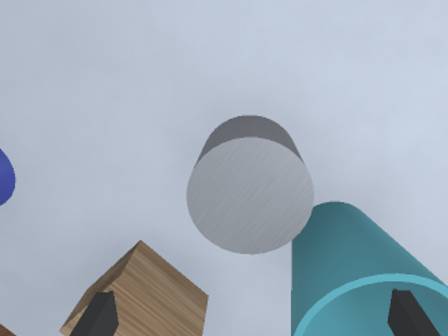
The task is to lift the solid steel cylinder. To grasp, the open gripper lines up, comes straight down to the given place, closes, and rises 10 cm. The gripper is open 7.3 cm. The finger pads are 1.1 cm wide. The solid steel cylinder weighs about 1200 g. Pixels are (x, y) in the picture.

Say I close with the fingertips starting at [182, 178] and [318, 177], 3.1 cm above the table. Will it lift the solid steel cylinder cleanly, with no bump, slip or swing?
Yes.
